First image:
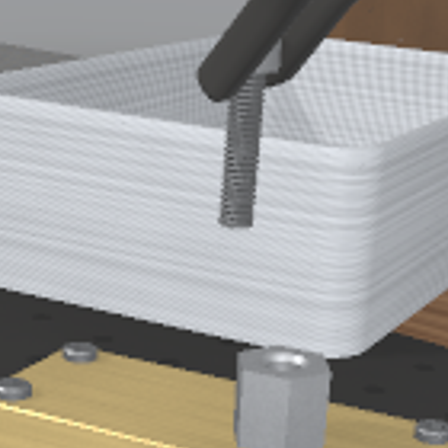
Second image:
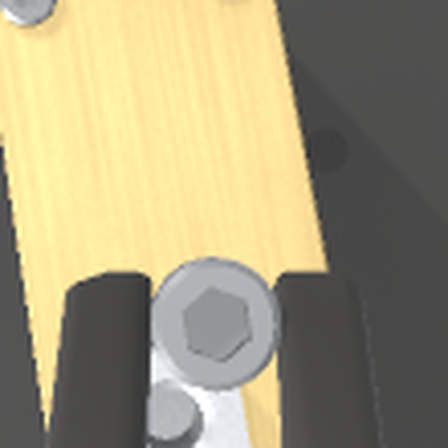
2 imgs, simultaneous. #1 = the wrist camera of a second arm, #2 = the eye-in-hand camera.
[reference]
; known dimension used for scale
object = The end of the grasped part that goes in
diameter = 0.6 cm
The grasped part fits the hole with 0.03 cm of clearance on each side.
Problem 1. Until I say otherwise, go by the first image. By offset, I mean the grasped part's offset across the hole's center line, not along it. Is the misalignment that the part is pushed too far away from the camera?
Yes
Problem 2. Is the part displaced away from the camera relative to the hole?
Yes
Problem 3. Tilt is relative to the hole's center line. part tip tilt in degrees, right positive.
-2
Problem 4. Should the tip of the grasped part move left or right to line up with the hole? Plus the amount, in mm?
10 mm right
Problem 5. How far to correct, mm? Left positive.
-10 mm
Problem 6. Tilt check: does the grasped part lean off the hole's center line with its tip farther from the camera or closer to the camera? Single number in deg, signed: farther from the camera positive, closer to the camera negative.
0
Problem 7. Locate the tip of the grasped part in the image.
[235, 224]
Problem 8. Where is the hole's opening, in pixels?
[283, 361]
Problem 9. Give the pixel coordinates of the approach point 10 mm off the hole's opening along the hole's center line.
[288, 304]
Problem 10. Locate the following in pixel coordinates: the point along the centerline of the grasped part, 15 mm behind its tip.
[243, 131]
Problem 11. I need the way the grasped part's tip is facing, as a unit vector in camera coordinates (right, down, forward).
[-0.09, 0.89, 0.45]
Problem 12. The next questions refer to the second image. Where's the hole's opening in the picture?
[172, 422]
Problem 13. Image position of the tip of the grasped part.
[188, 306]
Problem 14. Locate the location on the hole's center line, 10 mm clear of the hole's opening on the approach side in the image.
[177, 431]
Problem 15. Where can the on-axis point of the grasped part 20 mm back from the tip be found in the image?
[206, 317]
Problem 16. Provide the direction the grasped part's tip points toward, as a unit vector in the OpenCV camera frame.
[-0.08, 0.19, 0.98]
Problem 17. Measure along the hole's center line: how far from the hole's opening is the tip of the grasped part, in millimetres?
21 mm
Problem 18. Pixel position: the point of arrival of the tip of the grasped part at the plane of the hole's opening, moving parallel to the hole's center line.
[177, 303]
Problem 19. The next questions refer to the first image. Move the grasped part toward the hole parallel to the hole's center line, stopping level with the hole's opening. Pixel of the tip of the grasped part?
[228, 344]
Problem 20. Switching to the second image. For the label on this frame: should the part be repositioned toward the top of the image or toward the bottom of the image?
Bottom
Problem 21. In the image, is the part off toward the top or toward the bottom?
Top
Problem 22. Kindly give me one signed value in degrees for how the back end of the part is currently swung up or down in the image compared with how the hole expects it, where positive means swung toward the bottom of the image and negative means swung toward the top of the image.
+2°
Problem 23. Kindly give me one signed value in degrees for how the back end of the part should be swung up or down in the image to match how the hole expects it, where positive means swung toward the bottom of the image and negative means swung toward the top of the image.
-2°
